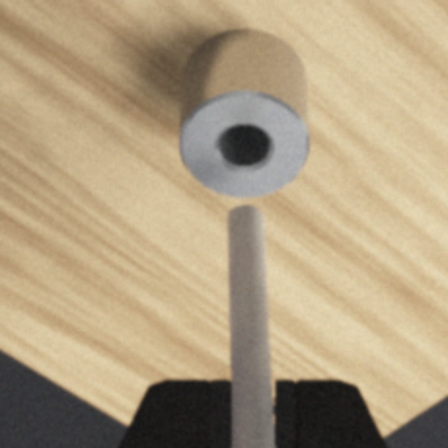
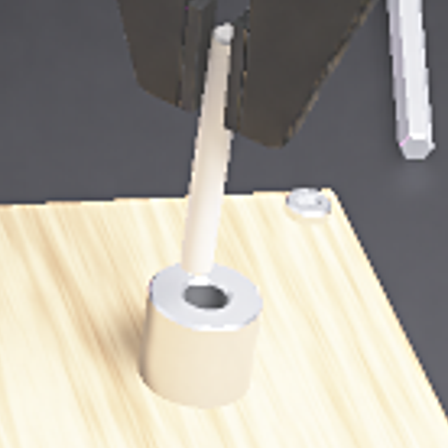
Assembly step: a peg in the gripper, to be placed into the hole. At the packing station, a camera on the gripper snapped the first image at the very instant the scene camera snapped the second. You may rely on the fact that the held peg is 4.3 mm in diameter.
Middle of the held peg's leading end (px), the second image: (195, 267)
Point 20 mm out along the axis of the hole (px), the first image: (243, 262)
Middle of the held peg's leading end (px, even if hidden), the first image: (245, 215)

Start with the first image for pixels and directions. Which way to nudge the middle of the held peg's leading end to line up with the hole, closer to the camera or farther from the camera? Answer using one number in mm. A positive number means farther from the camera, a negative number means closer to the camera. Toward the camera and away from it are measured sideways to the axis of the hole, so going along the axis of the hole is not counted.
-4
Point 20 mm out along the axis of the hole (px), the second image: (223, 169)
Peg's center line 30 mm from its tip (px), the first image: (252, 415)
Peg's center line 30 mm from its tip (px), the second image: (222, 83)

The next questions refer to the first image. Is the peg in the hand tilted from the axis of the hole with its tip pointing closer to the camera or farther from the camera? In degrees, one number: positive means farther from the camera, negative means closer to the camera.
-3

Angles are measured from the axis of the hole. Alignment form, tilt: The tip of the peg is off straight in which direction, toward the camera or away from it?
The tip is off straight by 3° toward the camera.

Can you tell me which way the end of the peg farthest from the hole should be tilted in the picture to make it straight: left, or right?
Left
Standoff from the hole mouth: 7 mm
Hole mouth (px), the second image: (205, 293)
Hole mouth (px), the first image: (244, 148)
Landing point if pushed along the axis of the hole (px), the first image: (245, 178)
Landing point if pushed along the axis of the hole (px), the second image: (189, 309)
